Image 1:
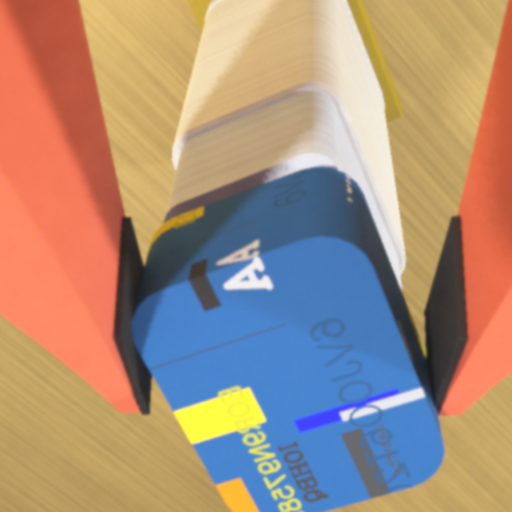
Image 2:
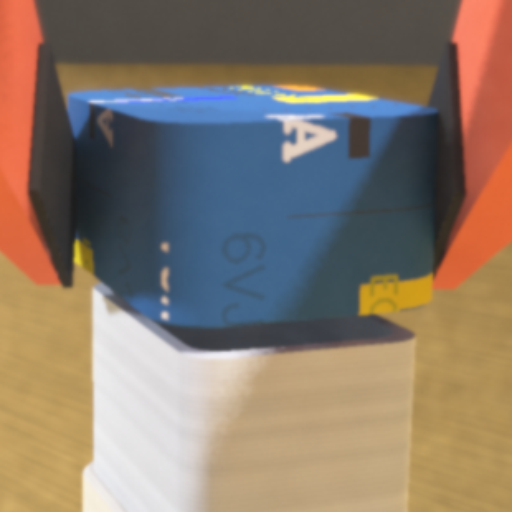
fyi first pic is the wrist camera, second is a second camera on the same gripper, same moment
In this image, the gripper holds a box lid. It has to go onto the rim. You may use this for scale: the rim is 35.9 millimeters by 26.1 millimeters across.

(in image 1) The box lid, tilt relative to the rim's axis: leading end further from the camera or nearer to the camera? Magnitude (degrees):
Further, 0.3°

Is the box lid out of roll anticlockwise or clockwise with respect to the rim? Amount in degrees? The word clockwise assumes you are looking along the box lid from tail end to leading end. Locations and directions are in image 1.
Clockwise, 1.2°

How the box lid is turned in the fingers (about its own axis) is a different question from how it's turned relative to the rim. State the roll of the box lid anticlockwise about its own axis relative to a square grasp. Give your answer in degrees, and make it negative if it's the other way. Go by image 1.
21.9

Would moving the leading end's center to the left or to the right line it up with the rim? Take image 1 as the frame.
Left

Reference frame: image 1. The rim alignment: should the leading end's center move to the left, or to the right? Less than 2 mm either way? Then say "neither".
neither

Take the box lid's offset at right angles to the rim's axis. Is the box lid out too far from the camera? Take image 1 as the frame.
Yes

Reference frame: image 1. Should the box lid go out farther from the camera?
No
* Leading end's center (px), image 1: (293, 313)
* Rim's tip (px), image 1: (289, 284)
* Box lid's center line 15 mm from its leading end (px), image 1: (293, 373)
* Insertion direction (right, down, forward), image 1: [0.07, -0.59, 0.80]
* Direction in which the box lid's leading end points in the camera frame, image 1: [0.06, -0.59, 0.81]
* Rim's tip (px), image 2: (243, 308)
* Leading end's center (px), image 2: (238, 276)
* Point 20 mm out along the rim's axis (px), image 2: (246, 129)
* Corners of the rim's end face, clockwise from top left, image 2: (85, 282), (282, 269), (429, 339), (191, 361)
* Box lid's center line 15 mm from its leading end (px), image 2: (239, 144)
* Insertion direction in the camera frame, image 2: [-0.01, 0.98, 0.20]
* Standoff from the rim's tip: 3.0 mm
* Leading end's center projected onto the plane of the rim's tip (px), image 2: (237, 302)
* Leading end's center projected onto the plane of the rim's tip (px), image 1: (293, 302)

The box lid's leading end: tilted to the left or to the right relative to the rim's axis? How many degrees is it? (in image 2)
Right, 0.8°
